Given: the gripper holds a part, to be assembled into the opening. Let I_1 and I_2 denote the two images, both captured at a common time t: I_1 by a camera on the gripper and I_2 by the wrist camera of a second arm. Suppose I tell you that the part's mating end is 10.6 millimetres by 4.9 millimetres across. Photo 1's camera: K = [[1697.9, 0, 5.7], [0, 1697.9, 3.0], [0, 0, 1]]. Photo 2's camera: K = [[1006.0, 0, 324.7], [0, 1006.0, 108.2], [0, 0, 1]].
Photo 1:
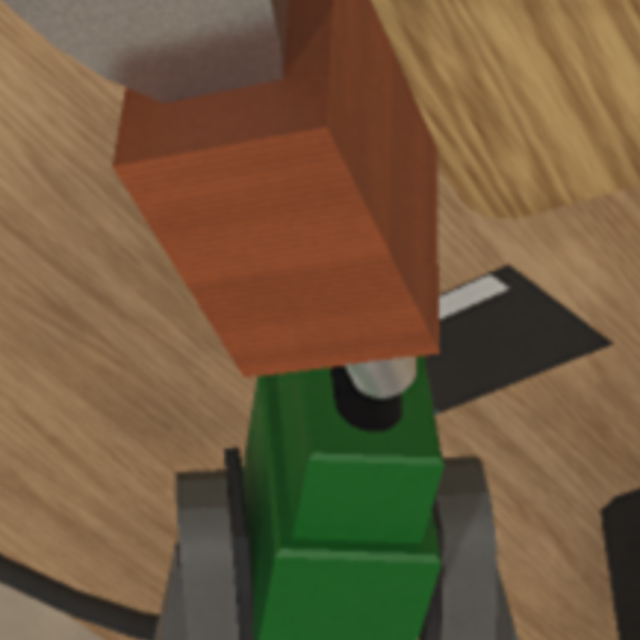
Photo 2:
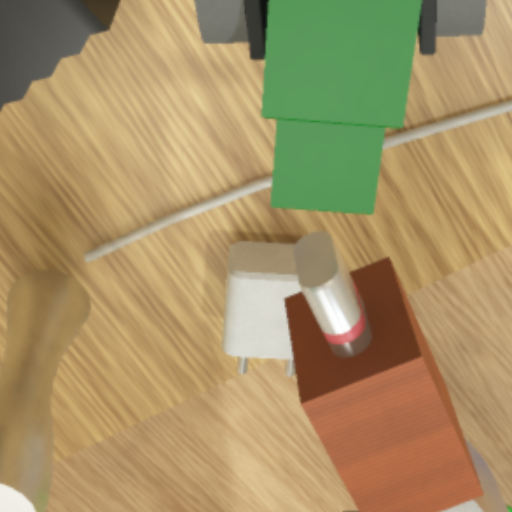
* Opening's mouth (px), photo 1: x=364, y=375

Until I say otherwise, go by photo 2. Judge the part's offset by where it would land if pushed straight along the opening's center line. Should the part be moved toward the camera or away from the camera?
away from the camera
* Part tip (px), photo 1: x=386, y=342
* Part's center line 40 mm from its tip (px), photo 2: x=426, y=487
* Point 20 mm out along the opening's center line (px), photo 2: x=307, y=308
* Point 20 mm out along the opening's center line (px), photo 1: x=402, y=209
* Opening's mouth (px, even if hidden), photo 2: x=322, y=169
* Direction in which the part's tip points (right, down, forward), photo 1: [0.43, 0.70, 0.57]
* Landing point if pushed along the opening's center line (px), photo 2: x=322, y=190
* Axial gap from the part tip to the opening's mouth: 9 mm

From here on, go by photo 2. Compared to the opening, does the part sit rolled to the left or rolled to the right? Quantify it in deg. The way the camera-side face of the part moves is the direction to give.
Right, 8°

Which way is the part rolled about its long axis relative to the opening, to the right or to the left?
Right

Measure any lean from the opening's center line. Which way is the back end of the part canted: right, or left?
It's canted right.
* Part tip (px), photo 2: x=315, y=258
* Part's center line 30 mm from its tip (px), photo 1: x=249, y=81
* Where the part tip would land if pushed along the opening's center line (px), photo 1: x=369, y=414
